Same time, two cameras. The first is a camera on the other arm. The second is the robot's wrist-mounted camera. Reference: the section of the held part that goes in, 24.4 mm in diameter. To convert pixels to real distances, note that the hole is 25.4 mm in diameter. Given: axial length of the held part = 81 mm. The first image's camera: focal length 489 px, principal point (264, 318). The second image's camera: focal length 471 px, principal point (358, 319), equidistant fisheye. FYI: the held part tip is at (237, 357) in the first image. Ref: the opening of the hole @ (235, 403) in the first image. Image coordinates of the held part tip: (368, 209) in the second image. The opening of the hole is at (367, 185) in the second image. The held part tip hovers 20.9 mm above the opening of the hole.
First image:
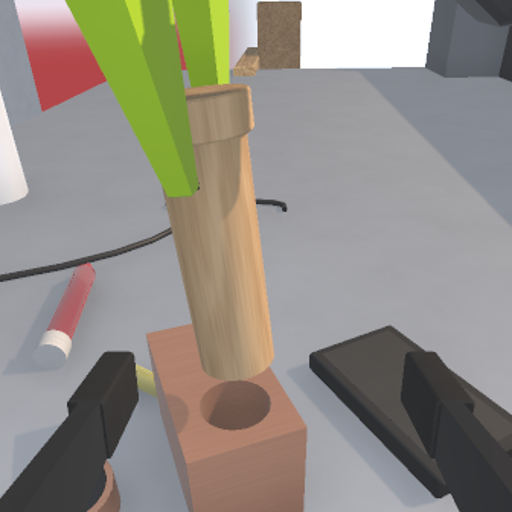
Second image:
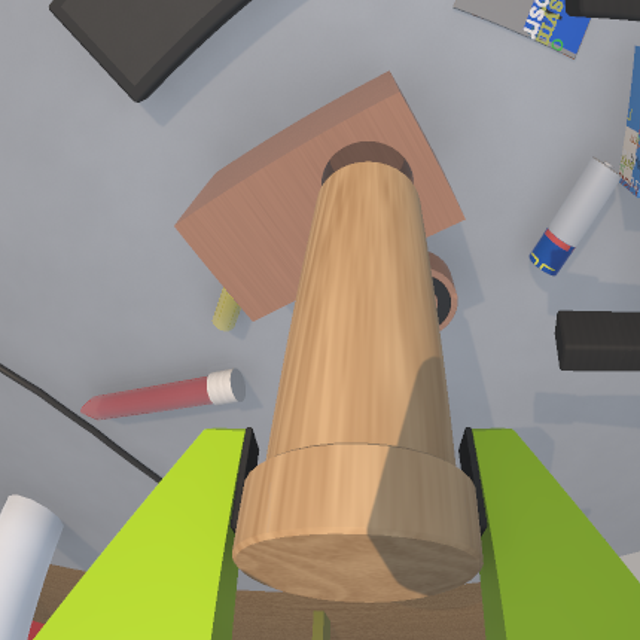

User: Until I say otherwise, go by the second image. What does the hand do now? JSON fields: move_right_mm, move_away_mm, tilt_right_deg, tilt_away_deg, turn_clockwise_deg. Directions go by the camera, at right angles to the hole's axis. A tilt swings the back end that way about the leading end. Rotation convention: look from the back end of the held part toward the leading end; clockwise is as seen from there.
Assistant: {"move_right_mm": 0.0, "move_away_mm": 1.9, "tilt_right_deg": 2, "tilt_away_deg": -6, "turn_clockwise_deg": 0}
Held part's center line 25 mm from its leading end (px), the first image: (226, 291)
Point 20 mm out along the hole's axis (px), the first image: (232, 359)
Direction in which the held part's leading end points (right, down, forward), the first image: [0.11, 0.85, 0.52]
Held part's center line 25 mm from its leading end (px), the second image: (366, 273)
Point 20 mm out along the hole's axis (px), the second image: (368, 215)
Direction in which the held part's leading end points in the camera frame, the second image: [0.03, -0.68, 0.74]
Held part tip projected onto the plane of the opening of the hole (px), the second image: (367, 179)
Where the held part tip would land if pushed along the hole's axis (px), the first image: (240, 404)
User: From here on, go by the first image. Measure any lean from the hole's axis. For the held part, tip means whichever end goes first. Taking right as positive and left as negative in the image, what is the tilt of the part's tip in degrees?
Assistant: 5°
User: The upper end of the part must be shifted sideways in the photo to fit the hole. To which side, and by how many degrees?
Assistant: Right, 5°
